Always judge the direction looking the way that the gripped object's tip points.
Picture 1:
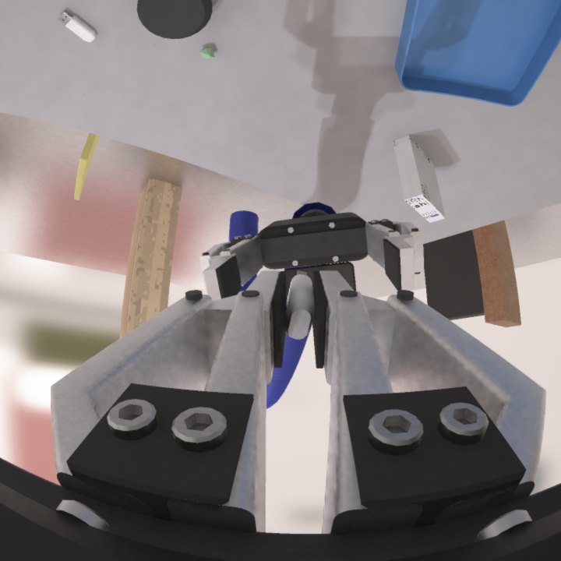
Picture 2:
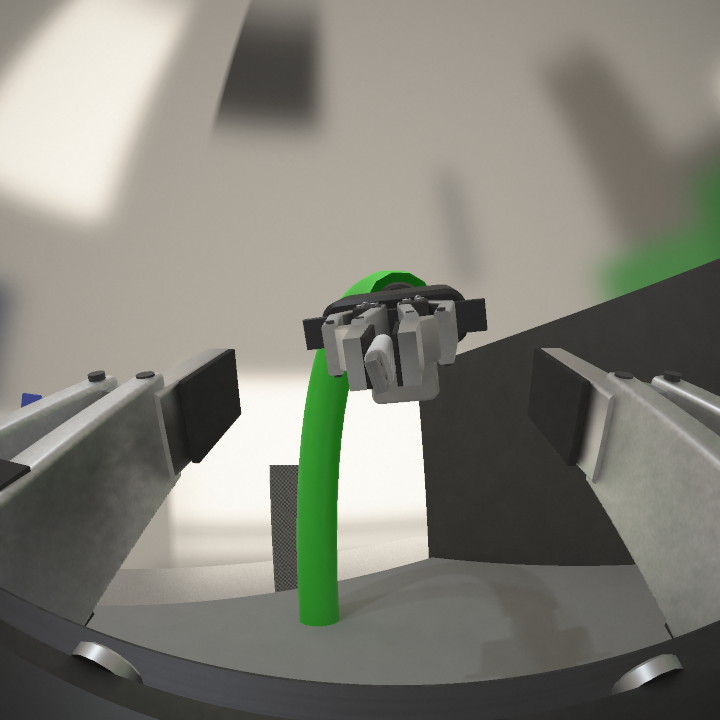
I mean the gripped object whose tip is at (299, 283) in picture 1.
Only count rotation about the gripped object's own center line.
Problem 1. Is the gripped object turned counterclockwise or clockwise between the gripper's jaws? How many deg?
clockwise, 12.2°
